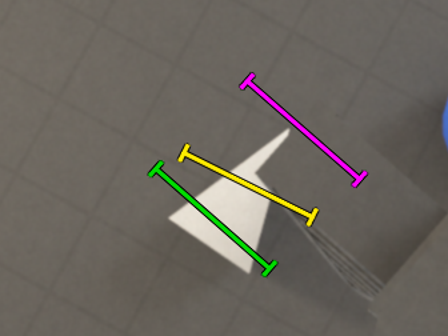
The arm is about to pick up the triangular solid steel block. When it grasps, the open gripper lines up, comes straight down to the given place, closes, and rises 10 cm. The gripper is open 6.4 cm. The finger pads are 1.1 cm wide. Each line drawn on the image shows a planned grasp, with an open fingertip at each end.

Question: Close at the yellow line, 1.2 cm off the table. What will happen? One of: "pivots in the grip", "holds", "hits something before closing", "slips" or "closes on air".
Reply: holds
